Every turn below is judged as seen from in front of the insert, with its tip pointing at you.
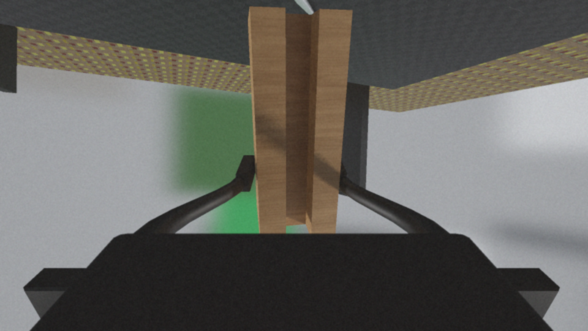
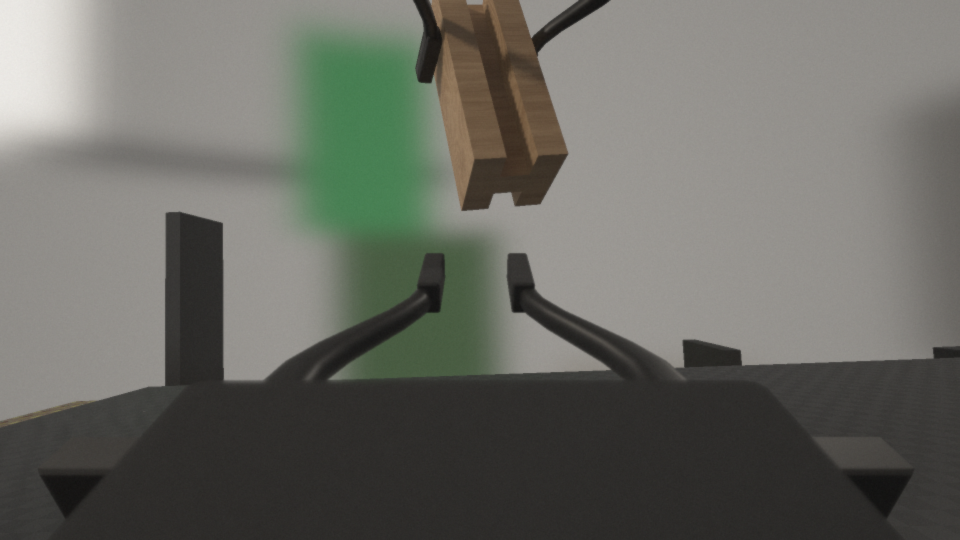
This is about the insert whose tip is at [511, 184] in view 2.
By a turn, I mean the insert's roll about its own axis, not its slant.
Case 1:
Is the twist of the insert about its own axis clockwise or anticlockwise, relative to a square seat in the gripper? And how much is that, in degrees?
10° anticlockwise
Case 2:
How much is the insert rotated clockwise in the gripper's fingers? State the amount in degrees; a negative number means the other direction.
-10
